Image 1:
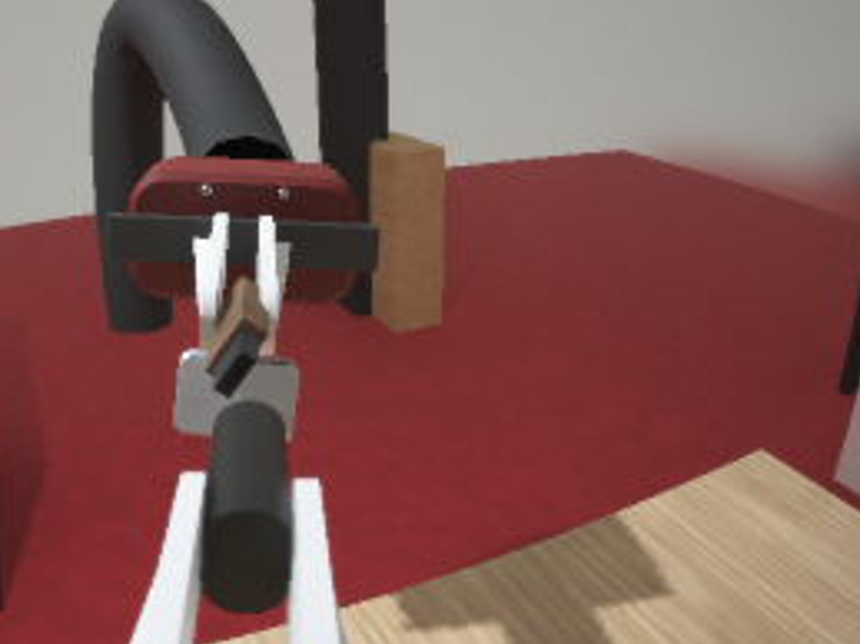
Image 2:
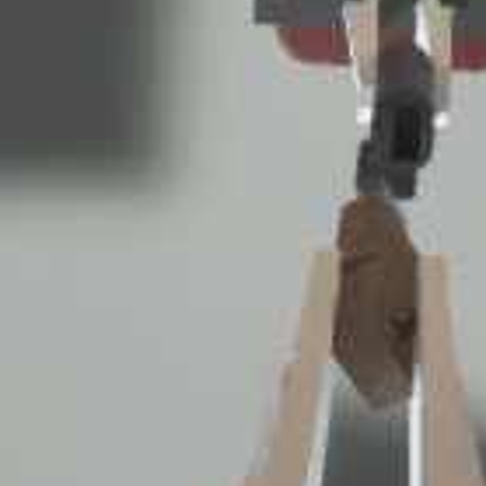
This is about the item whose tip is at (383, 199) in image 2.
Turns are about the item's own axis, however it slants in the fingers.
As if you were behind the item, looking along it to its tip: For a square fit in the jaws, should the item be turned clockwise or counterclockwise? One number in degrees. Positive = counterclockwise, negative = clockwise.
-31
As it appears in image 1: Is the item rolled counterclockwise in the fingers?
no
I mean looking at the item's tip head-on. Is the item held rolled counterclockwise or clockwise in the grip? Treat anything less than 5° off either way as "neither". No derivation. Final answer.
clockwise
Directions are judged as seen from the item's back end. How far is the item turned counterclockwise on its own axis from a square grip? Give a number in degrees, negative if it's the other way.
31
